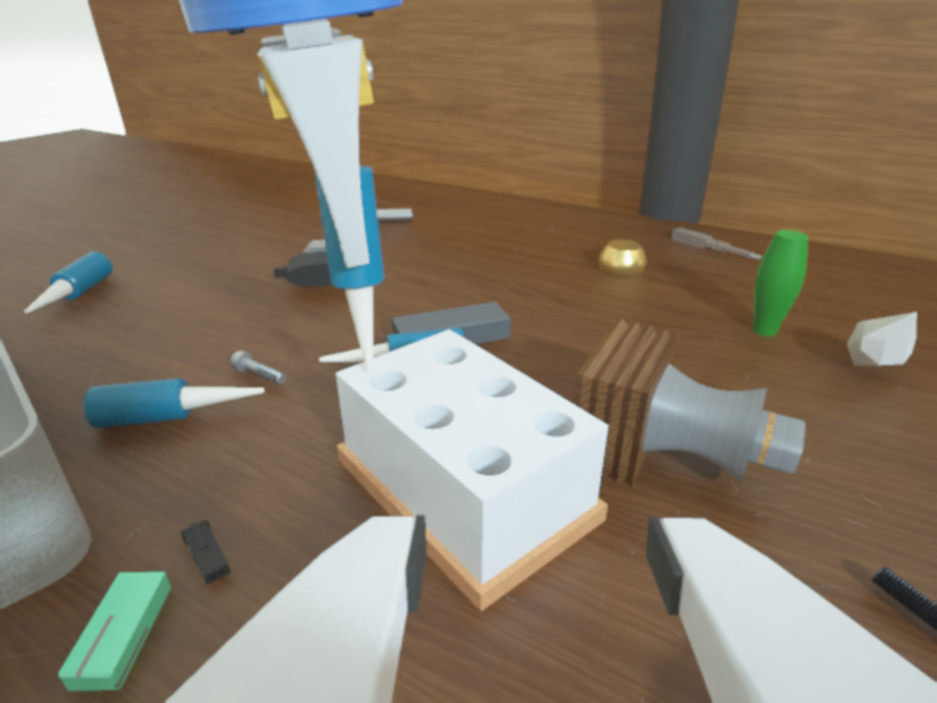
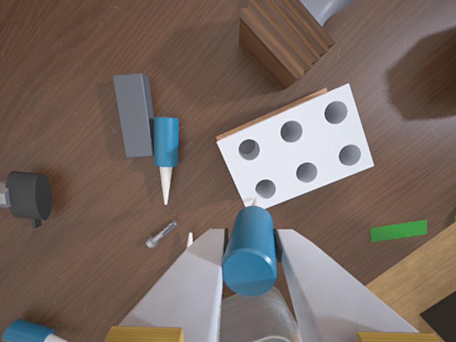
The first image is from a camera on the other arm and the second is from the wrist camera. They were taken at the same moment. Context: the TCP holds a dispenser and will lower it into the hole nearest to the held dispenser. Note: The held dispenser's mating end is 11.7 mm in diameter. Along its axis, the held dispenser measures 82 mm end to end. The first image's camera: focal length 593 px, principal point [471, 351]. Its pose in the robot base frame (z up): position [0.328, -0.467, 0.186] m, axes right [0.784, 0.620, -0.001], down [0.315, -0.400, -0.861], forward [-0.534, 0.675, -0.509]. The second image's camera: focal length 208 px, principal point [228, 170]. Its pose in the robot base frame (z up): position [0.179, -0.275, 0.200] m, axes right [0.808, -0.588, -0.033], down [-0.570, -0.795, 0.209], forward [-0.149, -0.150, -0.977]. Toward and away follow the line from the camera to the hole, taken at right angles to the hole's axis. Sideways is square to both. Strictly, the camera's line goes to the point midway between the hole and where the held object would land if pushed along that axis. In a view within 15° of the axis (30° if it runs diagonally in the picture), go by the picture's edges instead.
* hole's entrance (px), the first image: [388, 380]
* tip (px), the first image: [369, 370]
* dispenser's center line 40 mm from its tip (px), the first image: [357, 279]
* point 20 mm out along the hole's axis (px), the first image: [384, 339]
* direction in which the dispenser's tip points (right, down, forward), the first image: [0.05, 0.92, 0.39]
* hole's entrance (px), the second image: [265, 189]
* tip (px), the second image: [256, 198]
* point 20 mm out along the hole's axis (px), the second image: [269, 198]
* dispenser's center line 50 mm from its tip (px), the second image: [252, 231]
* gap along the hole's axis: 1.9 mm
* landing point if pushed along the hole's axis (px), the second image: [256, 197]
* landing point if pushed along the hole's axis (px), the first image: [370, 374]
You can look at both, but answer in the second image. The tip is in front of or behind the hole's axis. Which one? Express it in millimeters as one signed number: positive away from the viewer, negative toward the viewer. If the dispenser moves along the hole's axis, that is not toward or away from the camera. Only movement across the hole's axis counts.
3.6
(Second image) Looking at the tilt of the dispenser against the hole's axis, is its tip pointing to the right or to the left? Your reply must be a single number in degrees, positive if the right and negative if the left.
7.6
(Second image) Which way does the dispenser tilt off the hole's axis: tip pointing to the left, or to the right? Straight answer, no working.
right
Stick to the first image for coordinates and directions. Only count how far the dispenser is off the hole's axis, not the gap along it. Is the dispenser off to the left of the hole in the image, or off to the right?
It's off to the left.
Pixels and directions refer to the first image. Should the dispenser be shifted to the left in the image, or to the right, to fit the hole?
It should be shifted to the right.
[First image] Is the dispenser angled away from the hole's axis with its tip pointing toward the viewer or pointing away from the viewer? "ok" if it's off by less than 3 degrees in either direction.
toward
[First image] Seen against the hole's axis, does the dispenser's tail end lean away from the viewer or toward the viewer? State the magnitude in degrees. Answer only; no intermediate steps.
away, 7.8 degrees
